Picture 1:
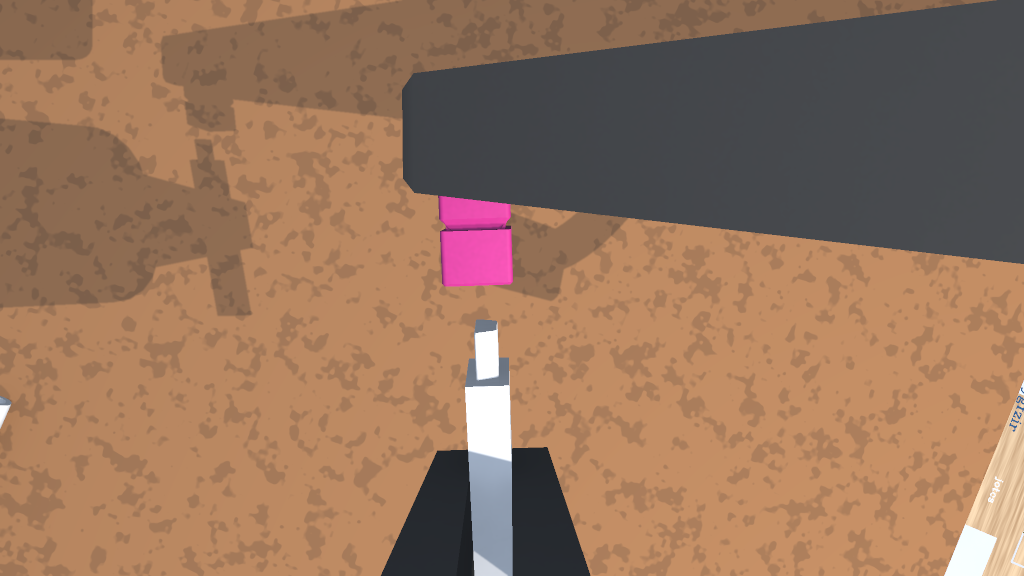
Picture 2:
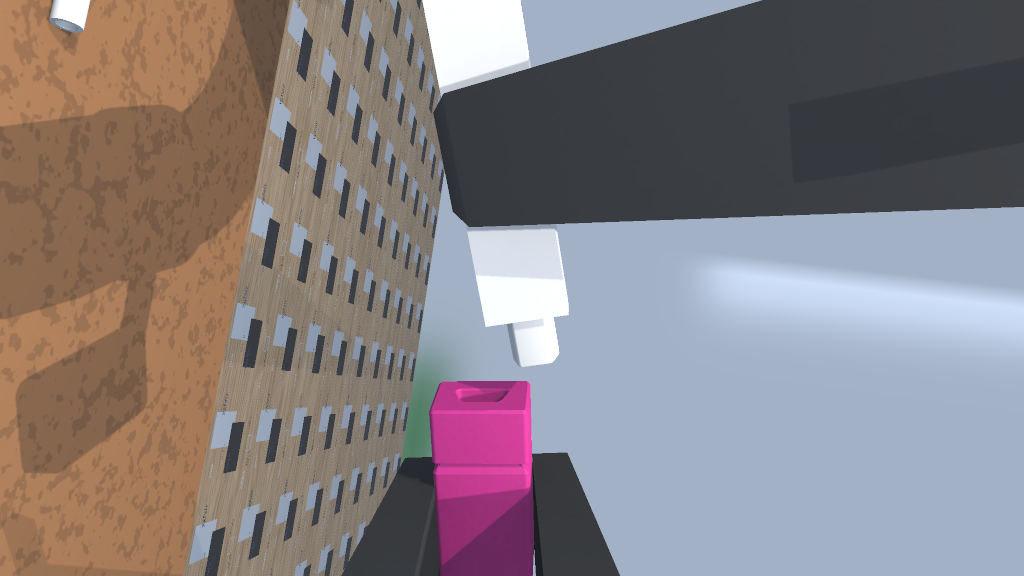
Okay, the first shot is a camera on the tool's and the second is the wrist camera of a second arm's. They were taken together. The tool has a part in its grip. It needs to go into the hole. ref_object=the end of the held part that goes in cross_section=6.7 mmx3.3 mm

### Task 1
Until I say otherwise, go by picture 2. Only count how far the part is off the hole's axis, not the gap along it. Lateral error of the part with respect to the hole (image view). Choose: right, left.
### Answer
Right

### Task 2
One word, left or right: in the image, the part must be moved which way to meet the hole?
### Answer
left

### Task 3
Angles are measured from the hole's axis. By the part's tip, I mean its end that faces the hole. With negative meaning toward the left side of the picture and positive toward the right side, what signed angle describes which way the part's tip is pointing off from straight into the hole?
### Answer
+8.1°

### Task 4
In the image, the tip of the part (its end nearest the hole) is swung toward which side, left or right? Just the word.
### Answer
right

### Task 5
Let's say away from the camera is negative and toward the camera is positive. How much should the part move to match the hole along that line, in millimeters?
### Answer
-2 mm
